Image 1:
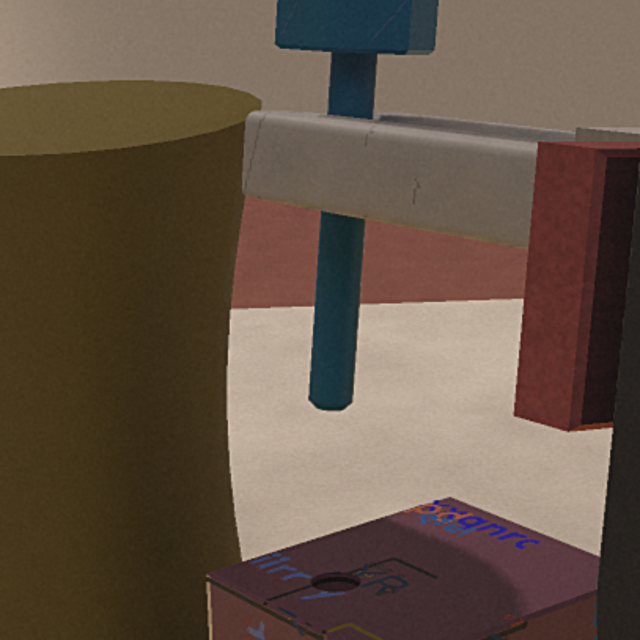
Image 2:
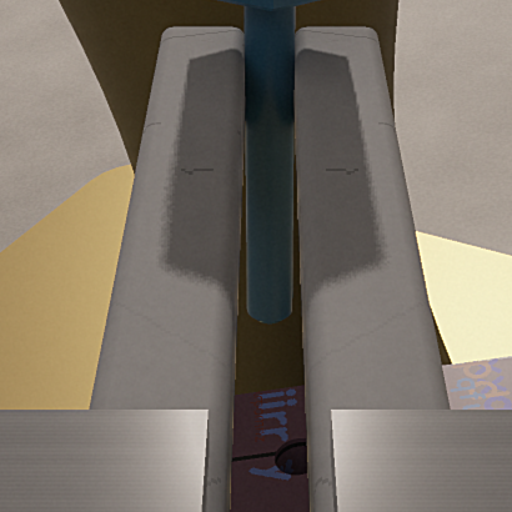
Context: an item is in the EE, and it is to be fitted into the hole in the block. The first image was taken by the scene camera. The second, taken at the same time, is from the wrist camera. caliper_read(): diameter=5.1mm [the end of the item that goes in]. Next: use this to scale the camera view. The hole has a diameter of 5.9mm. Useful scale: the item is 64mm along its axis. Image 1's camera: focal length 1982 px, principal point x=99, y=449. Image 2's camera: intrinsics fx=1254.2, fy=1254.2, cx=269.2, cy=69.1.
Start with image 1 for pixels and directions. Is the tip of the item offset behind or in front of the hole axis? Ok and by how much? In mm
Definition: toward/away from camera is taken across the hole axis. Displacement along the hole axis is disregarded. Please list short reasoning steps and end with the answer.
Image 1: lower end at x=330, y=408, hole at x=335, y=581
Image 2: lower end at x=269, y=315, hole at x=298, y=456
Let g be the gap along the axis, d the offset away from image 1's camera, and s the offset to the right in image 1
s ≈ -0.2 mm
In image 1 it looks 19.9 mm out along the axis: 0.92 g + 0.4 d = 19.9
In image 2 it looks -0.3 mm across the axis (right is positive): 0.68 d + 0.74 s = -0.3
Solving: g = 21.7 mm, d = -0.2 mm
Final answer: in front, 0.2 mm
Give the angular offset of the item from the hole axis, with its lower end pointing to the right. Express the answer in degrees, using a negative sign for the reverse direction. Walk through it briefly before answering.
Lower end at x=330, y=408
30 mm back along its center line: x=348, y=144
If it were straight, that would be at x=323, y=149
The difference has a component of 24.9 px to the right
At about 9.12 px/mm, that's 24.9 / 9.12 = 2.7 mm
Its back end leans asin(2.7 / 30) = 5° that way, so its lower end points to the left
Final answer: -5
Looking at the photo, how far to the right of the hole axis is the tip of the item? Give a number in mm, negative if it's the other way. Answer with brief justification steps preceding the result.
Lower end at x=330, y=408, hole at x=335, y=581
Gap along the axis ≈ 21.8 mm
Pushed straight in, it lands at x=334, y=582
Its miss has a component of 1.5 px to the left
Scale that way ≈ 8.5 px/mm
Offset = 1.5 / 8.5 = 0.2 mm
Final answer: -0.2
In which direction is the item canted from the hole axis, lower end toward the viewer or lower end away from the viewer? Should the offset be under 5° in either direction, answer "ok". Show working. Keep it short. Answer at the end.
If it were straight, the item would be seen about 71° from end-on
It's seen about 79° from end-on
Its back end leans 79 - 71 = 8° away from the viewer, so its lower end points toward the viewer
Final answer: toward
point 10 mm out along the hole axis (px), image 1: x=334, y=503
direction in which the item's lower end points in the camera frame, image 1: [-0.04, 0.97, 0.22]
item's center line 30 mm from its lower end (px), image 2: x=269, y=72
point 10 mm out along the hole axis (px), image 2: x=286, y=393
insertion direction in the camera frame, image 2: [0.15, 0.87, 0.46]
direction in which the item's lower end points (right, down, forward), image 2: [0.00, 0.91, 0.42]
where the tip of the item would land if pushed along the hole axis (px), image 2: x=296, y=457
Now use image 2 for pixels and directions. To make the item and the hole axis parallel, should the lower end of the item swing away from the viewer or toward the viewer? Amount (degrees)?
away, 2°
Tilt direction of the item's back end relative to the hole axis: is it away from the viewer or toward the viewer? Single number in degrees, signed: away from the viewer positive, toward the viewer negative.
2
